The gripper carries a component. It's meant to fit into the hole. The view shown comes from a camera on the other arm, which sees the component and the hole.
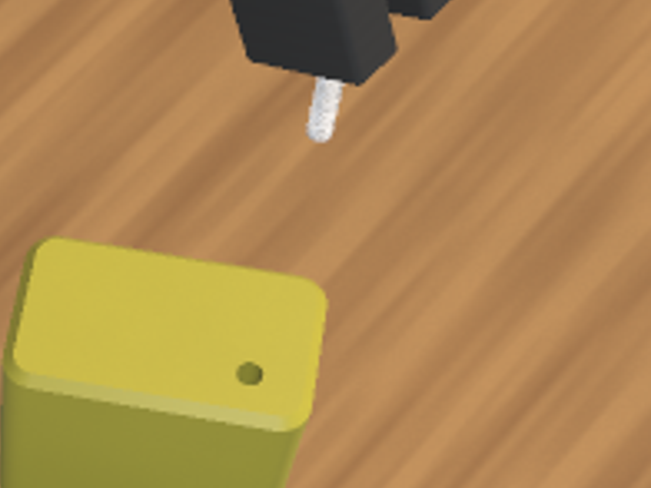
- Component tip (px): [319, 132]
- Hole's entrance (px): [249, 374]
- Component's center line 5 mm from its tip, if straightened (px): [327, 104]

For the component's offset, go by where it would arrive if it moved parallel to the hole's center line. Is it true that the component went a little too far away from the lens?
No

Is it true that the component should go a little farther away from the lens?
Yes
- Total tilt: 4°
